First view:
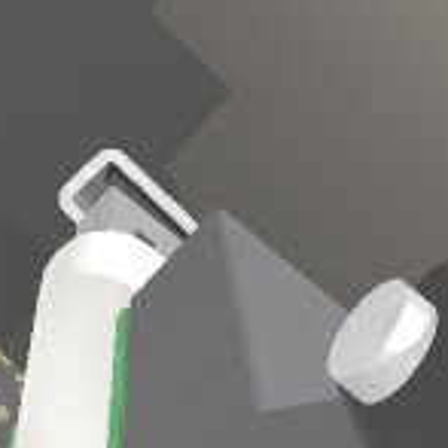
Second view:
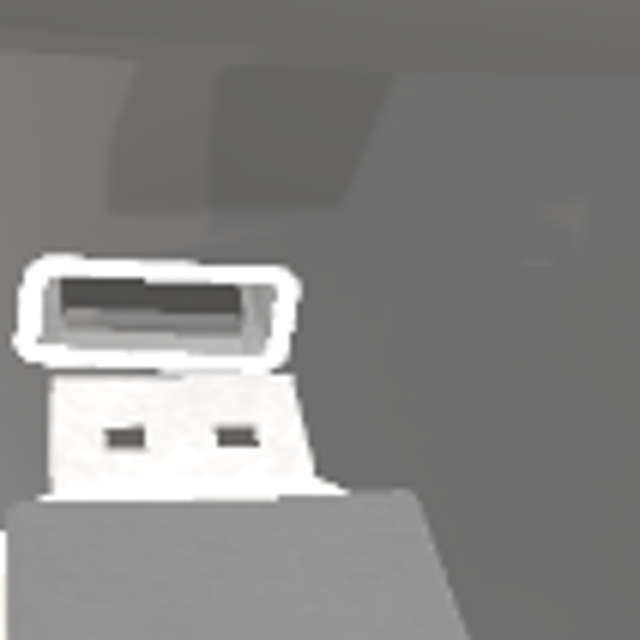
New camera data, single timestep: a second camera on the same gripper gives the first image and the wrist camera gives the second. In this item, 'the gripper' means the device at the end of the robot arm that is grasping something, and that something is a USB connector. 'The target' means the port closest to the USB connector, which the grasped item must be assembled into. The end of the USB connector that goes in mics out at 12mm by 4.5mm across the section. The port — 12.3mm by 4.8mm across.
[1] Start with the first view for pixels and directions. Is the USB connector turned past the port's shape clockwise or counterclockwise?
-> counterclockwise
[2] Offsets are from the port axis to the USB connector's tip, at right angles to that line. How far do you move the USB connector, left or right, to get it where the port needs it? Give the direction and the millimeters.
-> 0.8 mm left
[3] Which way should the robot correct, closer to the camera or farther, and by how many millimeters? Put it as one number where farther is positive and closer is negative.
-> +1.2 mm
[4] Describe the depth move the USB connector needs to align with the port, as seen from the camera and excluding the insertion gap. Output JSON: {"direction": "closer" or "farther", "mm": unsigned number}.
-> {"direction": "farther", "mm": 1.2}
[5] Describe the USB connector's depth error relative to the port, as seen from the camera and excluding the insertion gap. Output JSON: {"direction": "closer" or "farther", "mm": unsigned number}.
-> {"direction": "closer", "mm": 1.2}
